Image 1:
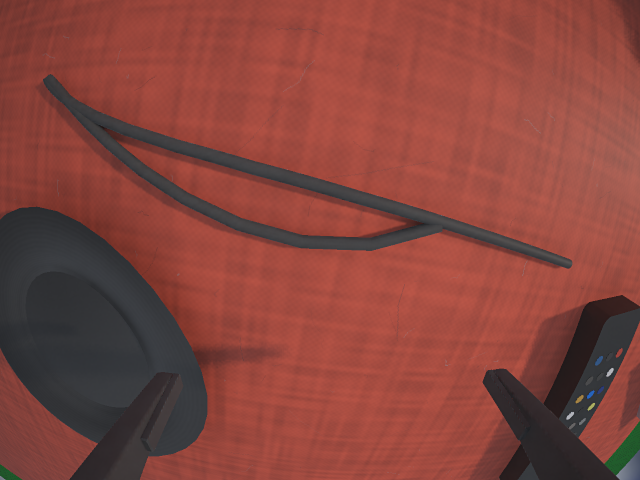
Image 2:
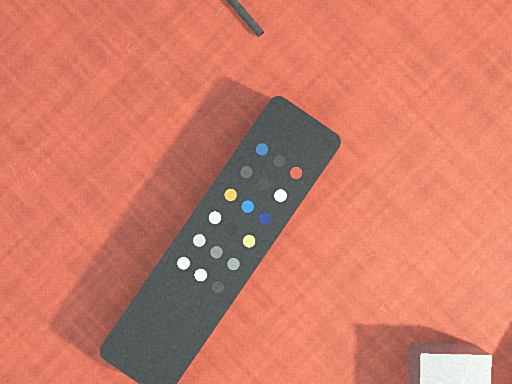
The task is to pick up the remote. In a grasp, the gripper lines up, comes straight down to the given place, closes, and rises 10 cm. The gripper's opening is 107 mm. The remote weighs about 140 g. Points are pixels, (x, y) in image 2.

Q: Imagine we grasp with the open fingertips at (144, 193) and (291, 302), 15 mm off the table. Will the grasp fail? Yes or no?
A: No
